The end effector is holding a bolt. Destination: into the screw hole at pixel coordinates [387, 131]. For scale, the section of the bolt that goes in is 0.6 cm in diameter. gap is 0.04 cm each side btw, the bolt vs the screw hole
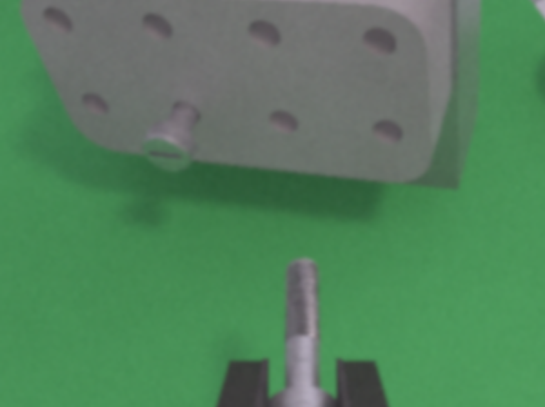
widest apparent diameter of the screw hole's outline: 31 px
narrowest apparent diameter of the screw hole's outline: 22 px
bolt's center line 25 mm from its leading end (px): [302, 384]
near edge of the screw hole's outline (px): [391, 121]
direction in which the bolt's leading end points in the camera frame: [0.00, -0.78, 0.63]
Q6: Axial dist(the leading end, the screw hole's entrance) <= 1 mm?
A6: no
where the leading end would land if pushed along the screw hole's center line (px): [365, 90]
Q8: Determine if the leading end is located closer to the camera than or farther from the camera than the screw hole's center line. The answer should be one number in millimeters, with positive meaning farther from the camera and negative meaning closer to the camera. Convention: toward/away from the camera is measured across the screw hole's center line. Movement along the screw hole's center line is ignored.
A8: -9.4
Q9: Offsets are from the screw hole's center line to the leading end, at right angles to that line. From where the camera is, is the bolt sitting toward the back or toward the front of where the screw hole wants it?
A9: front
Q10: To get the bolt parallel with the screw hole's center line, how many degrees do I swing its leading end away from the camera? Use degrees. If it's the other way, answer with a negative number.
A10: -10
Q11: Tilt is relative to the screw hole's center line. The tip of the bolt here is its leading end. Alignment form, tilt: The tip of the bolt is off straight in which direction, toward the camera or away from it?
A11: The tip is off straight by 10° away from the camera.
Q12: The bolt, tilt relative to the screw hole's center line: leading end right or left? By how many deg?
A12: left, 15 degrees
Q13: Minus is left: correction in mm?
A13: 7.2 mm
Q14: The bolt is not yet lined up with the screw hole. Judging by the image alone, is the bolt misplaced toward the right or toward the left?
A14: Toward the left
